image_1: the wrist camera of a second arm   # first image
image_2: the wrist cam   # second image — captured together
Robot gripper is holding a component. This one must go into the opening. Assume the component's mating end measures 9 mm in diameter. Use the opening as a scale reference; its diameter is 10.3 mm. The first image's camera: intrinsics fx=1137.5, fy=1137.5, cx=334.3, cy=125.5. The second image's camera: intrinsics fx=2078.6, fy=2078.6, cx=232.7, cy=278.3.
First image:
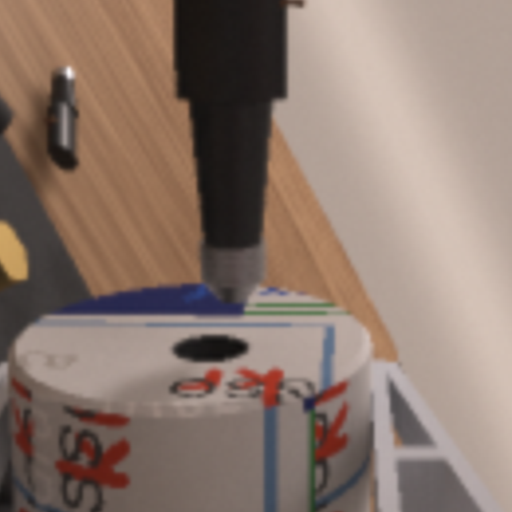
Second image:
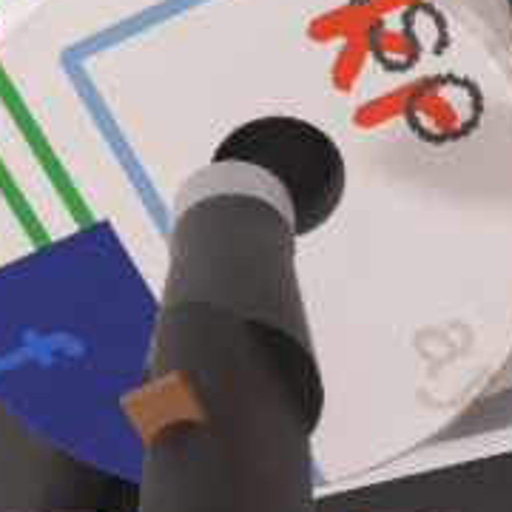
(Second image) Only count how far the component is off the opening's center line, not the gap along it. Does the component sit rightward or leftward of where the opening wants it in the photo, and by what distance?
Leftward, 3.4 mm
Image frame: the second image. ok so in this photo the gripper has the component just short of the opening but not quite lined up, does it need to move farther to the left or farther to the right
farther to the right
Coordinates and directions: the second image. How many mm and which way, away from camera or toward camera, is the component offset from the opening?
1.6 mm toward the camera.
